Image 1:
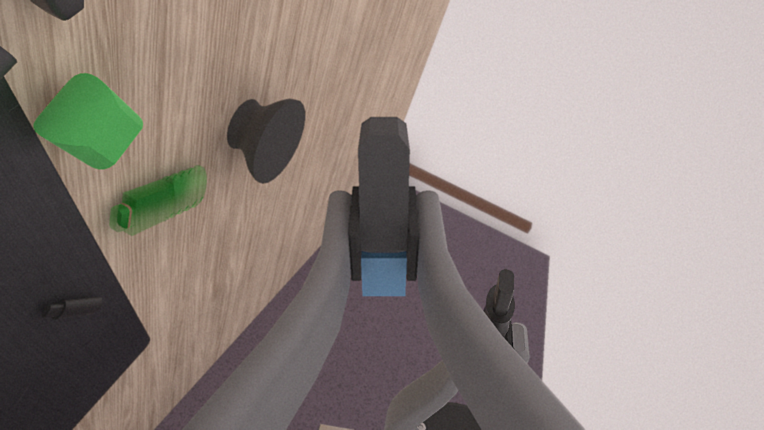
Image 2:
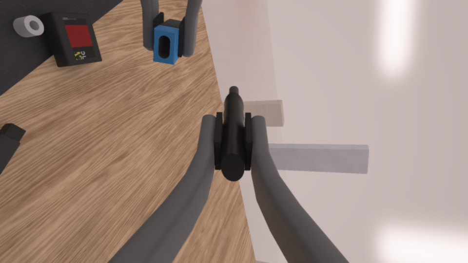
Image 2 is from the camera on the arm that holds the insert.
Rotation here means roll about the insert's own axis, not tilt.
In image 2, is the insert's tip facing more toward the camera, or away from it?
away
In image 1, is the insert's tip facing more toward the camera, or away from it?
toward
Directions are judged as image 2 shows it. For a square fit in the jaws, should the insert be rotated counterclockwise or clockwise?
clockwise
